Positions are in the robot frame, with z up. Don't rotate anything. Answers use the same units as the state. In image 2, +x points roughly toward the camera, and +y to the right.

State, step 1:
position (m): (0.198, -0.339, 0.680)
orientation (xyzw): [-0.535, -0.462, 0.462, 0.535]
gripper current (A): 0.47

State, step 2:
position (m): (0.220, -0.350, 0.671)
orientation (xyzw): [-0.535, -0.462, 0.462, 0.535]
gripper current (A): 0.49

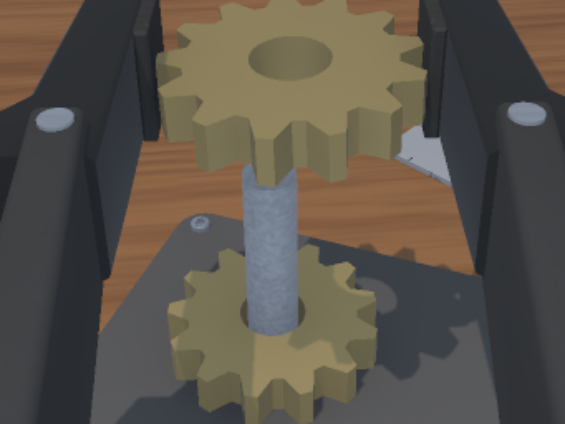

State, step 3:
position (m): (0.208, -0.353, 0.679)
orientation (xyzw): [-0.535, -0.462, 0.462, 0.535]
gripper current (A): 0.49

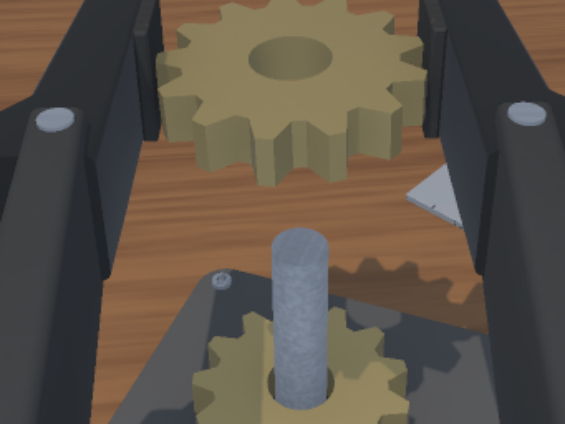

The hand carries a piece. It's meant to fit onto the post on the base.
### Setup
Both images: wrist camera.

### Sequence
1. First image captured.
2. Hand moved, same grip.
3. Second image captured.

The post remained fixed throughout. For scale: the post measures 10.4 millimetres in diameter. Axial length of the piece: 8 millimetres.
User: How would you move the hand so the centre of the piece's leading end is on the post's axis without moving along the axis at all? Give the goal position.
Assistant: (0.207, -0.352, 0.679)
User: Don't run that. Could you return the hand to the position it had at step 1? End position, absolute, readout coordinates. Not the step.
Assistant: (0.198, -0.339, 0.680)
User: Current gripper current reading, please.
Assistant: 0.49 A
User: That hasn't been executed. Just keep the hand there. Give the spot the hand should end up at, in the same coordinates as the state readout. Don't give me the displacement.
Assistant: (0.208, -0.353, 0.679)
